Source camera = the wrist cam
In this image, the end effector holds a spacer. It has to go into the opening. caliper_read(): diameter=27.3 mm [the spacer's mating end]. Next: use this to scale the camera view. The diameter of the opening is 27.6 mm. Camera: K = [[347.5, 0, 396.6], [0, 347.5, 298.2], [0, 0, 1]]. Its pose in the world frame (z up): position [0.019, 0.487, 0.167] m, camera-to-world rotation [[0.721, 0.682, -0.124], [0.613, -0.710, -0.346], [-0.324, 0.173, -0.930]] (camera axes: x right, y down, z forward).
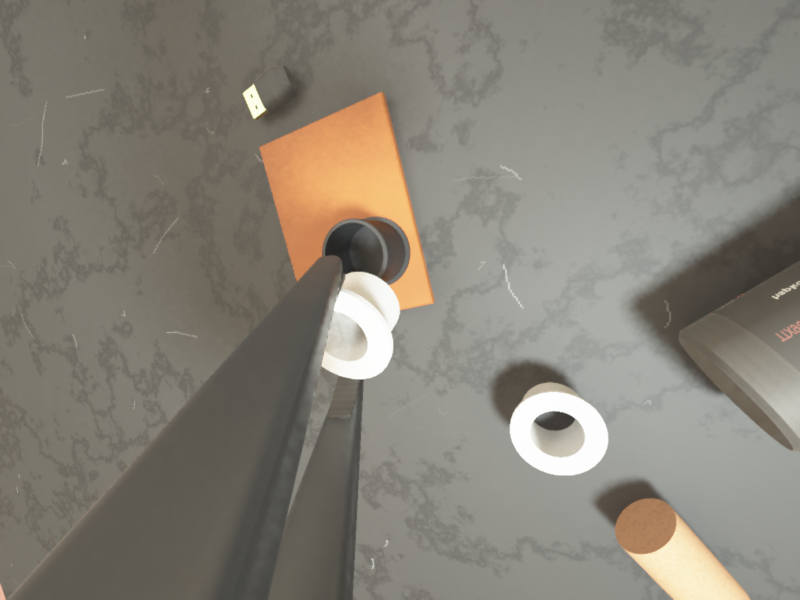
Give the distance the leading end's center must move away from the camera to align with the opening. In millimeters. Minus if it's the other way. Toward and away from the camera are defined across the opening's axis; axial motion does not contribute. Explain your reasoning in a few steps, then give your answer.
Leading end at (366, 303), opening at (353, 255)
Gap along the axis ≈ 14.9 mm
Pushed straight in, it lands at (380, 297)
Its miss has a component of 14.6 px nearer to the camera
Scale that way ≈ 2.14 px/mm
Offset = 14.6 / 2.14 = 6.8 mm
So: +6.8

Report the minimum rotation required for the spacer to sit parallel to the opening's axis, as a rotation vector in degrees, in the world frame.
[-17, -11, 0]

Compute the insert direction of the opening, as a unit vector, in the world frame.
[0.00, 0.00, -1.00]

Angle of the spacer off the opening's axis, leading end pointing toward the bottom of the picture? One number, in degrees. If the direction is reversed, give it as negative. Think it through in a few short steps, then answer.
Leading end at (366, 303)
20 mm back along its center line: (341, 334)
If it were straight, that would be at (341, 315)
The difference has a component of 19.2 px toward the bottom of the picture
At about 2.97 px/mm, that's 19.2 / 2.97 = 6.5 mm
Its rear end leans asin(6.5 / 20) = 19° that way, so its leading end points toward the top of the picture
So: -19

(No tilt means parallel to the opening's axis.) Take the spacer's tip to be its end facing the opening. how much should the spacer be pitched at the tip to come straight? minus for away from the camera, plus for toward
-9°

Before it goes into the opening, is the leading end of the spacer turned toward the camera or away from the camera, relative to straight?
toward

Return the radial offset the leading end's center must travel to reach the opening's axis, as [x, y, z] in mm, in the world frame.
[-20.6, 5.3, 0.0]

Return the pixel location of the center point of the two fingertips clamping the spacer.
(343, 323)

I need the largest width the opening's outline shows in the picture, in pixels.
65

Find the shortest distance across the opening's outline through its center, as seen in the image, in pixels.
58

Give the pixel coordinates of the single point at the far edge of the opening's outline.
(326, 263)
